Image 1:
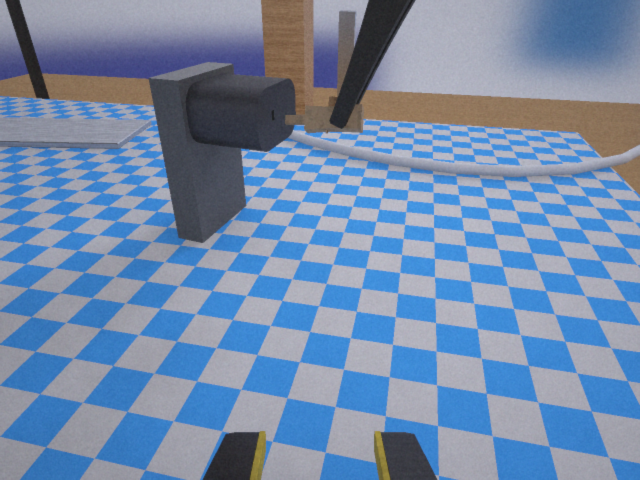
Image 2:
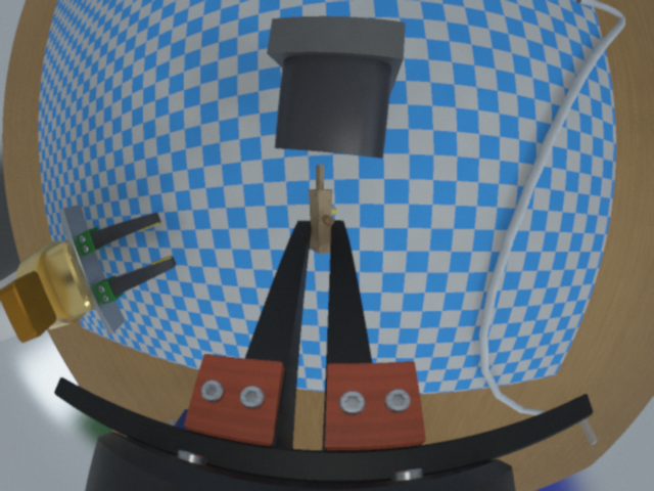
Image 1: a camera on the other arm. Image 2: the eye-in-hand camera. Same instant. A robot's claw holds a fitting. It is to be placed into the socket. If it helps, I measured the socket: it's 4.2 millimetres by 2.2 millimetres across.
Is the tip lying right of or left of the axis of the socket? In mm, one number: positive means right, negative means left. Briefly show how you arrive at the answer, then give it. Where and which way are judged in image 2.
Tip at (319, 165), socket at (315, 151)
Gap along the axis ≈ 5.0 mm
Pushed straight in, it lands at (321, 151)
Its miss has a component of 5.7 px right
Scale that way ≈ 2.77 px/mm
Offset = 5.7 / 2.77 = 2.1 mm
Answer: 2.1

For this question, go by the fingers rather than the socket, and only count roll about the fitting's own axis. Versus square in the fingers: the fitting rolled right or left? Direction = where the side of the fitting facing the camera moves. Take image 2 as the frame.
Right

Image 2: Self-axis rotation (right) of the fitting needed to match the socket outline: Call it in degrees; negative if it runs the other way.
-33

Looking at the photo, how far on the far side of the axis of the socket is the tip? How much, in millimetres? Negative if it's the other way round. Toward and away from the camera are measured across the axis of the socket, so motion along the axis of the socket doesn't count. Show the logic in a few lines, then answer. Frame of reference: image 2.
Image 2: tip at (319, 165), socket at (315, 151)
Image 1: tip at (285, 120), socket at (272, 115)
Let g be the gap along the axis, d the offset away from image 2's camera, and s the offset to the right in image 2
s ≈ 2.1 mm
In image 2 it looks 5.0 mm out along the axis: 1.0 g + 0.01 d = 5.0
In image 1 it looks 1.2 mm across the axis (down is positive): 0.99 d - 0.1 s = 1.2
Solving: g = 5.0 mm, d = 1.4 mm
Answer: 1.4

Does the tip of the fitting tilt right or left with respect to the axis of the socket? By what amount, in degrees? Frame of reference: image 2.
6° left

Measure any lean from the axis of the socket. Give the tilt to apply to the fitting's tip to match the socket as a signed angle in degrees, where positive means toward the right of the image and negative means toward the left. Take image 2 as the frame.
+6°

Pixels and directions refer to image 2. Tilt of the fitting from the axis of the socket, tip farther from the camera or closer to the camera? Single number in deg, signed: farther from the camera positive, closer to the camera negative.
6

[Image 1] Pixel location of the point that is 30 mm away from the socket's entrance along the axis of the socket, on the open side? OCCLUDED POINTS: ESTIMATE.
(341, 122)

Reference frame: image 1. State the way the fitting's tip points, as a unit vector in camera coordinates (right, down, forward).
[-0.97, -0.05, 0.24]

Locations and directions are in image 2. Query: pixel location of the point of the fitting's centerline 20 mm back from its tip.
(320, 218)

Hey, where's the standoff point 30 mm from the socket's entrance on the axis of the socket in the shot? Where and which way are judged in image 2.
(308, 230)

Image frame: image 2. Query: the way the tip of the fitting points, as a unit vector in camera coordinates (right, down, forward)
[-0.01, -0.97, -0.24]

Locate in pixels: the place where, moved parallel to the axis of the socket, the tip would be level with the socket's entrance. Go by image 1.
(275, 118)

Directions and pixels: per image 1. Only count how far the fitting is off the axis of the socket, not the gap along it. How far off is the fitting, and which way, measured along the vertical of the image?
1.2 mm toward the bottom

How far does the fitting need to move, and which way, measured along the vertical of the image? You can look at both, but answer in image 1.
1.2 mm toward the top
